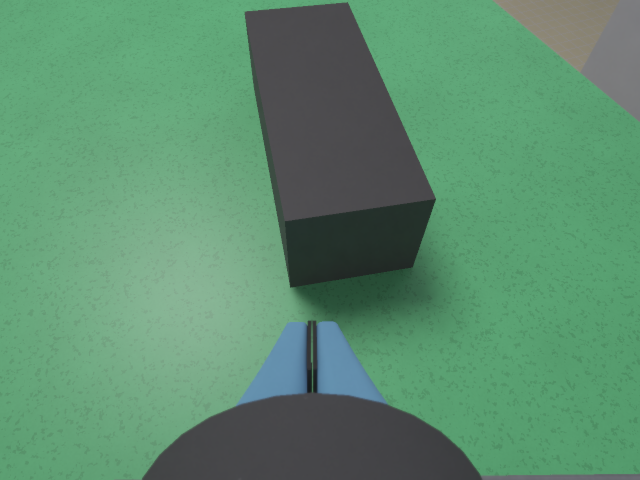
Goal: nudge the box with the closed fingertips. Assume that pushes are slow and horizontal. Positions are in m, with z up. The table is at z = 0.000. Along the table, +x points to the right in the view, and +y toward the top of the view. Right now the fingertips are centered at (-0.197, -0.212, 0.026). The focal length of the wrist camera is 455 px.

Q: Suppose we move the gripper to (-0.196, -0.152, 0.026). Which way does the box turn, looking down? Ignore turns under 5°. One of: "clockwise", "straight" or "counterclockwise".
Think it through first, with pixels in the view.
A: The push goes from (312, 334) to (316, 187).
In the view, it goes mostly up.
The center of mass is at (322, 129). Projected to the push's height, it's at (322, 121).
The push's line passes through the center of mass.
Pushing up, through the center of mass, slides it with almost no turn.
Answer: straight

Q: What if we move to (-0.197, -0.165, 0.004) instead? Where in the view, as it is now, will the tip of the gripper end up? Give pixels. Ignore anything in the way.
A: (313, 248)
